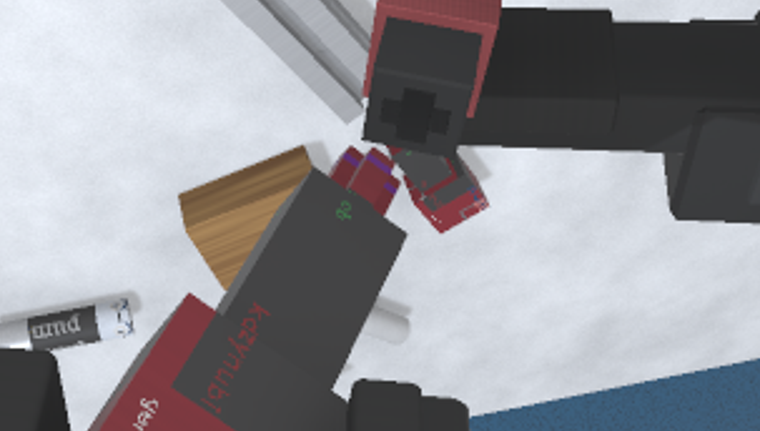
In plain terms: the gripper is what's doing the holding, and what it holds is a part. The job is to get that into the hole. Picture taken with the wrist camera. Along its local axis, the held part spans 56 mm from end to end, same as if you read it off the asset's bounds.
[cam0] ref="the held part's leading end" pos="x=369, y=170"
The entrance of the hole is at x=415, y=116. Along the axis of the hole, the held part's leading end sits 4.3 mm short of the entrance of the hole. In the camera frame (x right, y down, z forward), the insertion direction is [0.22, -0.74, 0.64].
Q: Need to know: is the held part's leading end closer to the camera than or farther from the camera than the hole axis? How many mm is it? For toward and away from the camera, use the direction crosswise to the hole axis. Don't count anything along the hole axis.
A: Farther, 6.0 mm

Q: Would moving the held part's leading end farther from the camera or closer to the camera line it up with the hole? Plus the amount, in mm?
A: Closer, 6.0 mm

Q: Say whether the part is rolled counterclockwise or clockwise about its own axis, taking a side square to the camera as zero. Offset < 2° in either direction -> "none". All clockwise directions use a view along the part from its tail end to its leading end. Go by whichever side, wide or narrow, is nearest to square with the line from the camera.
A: Clockwise

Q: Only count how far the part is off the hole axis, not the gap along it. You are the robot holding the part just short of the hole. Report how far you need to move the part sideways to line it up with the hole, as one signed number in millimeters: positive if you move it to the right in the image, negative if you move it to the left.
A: +3.8 mm

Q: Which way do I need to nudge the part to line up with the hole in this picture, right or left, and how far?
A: Right, 3.8 mm

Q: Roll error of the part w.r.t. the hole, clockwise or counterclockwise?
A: Clockwise

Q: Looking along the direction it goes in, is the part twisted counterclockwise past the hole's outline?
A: No.

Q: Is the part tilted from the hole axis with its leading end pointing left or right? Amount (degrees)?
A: Right, 11°

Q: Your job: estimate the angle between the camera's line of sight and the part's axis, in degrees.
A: 46°

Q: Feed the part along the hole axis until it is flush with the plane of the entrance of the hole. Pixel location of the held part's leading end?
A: x=375, y=146
